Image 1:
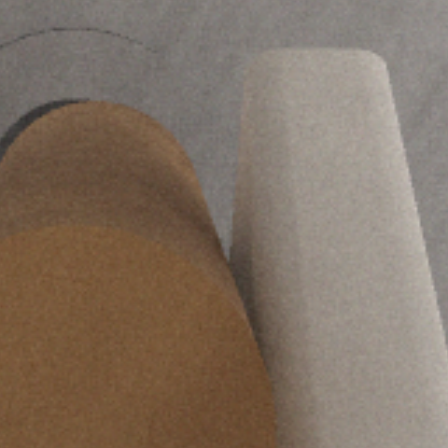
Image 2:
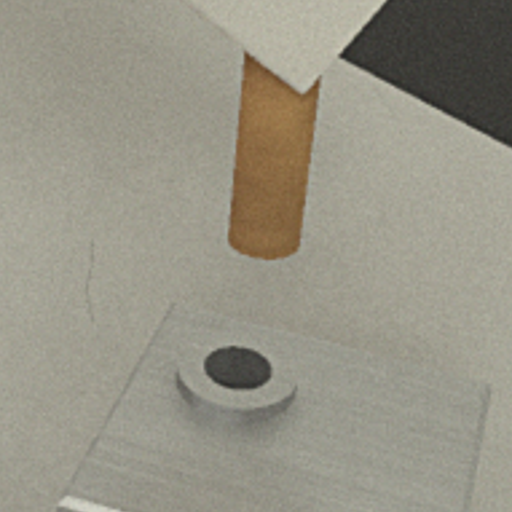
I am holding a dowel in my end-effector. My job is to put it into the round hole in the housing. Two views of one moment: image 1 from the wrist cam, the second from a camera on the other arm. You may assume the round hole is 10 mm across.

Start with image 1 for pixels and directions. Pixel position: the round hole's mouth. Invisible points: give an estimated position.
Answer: [74, 190]
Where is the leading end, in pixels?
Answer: [96, 209]
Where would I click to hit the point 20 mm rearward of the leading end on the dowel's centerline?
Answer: [90, 268]
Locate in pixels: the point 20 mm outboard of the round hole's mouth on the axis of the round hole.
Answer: [94, 231]
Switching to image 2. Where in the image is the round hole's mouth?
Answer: [237, 367]
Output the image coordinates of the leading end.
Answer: [263, 241]
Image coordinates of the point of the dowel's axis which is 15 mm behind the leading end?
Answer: [274, 140]
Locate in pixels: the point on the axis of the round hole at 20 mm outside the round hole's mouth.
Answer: [253, 253]
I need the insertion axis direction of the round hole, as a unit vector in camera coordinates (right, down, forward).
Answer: [-0.08, 0.81, 0.58]
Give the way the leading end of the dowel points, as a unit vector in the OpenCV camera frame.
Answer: [-0.06, 0.85, 0.53]
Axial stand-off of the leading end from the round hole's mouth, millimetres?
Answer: 21.9 mm
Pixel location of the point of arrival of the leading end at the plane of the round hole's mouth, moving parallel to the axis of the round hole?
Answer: [245, 366]
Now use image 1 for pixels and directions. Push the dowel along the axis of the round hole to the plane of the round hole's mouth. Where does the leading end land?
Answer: [73, 167]
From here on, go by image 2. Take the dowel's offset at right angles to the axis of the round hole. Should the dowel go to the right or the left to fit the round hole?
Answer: It should go to the left.
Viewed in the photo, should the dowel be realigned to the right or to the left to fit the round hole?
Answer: Left
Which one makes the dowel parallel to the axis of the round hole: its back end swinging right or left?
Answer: Right
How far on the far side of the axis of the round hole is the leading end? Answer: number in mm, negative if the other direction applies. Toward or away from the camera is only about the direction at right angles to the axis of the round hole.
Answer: 0.5
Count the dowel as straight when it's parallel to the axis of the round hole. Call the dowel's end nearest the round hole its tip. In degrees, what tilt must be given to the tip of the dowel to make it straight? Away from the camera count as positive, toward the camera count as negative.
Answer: +3°
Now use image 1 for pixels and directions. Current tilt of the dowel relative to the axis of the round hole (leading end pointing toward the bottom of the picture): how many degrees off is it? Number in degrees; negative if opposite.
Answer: 0
